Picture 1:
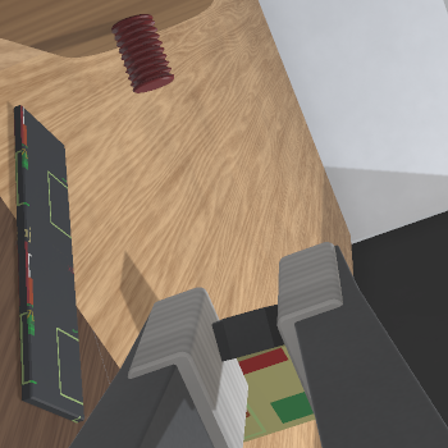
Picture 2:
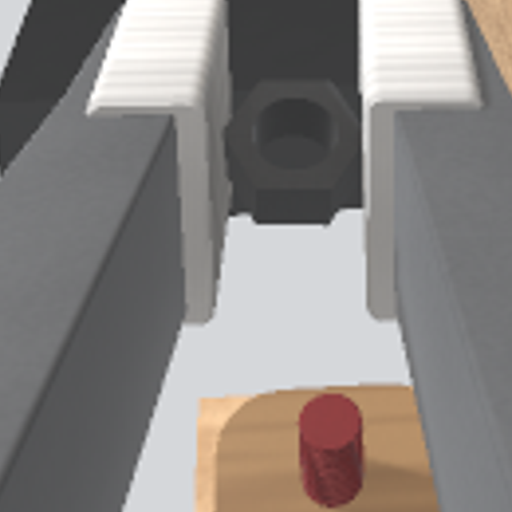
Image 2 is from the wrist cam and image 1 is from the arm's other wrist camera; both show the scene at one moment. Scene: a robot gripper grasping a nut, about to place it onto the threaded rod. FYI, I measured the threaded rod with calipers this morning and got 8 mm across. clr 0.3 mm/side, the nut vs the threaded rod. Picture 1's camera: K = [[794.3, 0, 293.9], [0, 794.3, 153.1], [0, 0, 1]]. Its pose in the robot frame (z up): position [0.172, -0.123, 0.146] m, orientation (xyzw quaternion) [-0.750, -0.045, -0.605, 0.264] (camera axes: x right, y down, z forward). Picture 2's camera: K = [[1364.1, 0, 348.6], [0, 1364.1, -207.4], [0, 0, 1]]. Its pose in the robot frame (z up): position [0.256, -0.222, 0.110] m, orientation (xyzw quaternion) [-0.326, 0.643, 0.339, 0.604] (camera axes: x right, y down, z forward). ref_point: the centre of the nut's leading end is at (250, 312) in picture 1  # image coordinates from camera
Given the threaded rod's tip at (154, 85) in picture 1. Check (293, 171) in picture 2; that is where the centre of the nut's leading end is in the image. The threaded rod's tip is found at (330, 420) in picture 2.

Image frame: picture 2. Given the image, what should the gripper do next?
Tilt the nut's tail end 3° left and 10° away from the camera, pivoting on its leading end. Shift the nut 2.9 mm right. Then slide it straight on.
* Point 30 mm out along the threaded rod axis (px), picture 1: (210, 245)
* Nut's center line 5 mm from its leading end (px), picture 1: (257, 340)
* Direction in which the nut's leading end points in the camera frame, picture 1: [-0.26, -0.94, 0.21]
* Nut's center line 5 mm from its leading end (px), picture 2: (294, 143)
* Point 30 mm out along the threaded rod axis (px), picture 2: (324, 256)
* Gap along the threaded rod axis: 43.4 mm
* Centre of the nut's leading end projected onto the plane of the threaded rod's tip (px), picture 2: (306, 421)
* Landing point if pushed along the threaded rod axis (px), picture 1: (169, 80)
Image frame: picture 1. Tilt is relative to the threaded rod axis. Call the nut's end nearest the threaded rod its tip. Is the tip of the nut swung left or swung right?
It's swung right.
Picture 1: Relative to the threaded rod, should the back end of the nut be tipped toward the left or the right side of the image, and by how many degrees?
Toward the right side, 5 degrees
